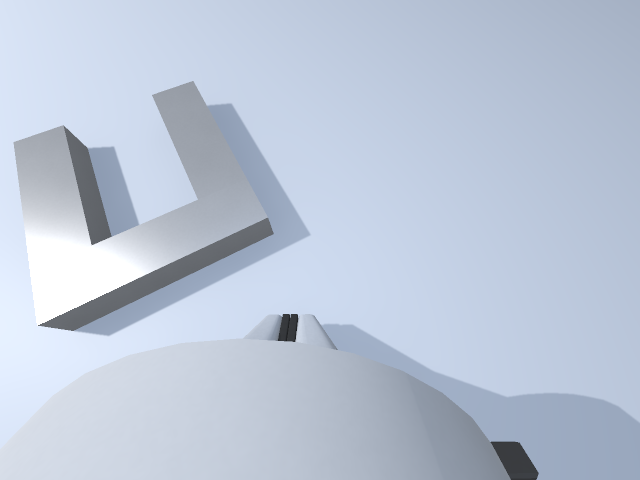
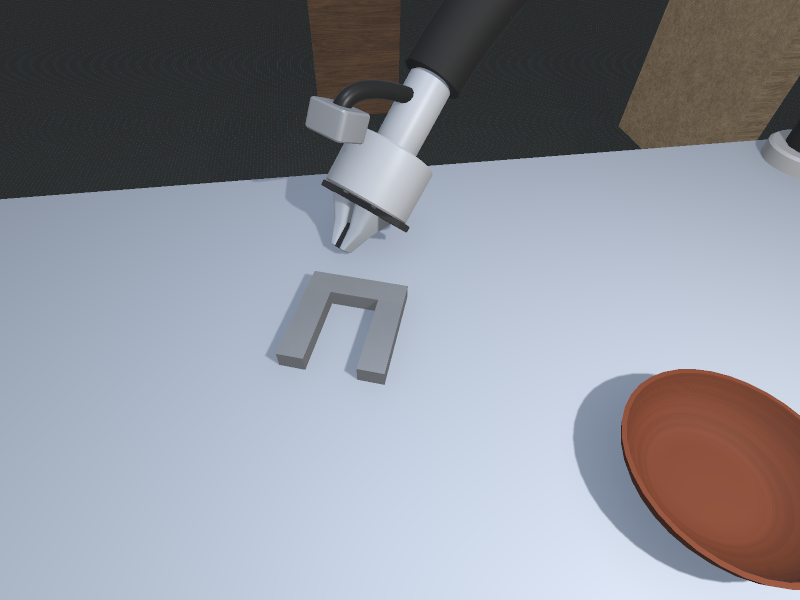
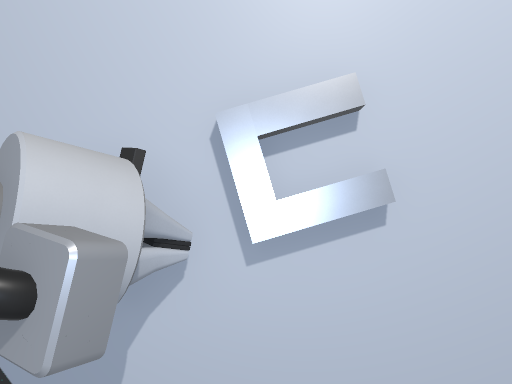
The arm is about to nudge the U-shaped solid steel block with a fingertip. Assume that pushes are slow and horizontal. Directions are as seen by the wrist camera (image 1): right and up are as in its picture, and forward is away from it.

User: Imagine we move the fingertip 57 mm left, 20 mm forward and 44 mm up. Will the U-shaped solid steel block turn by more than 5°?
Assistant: No.
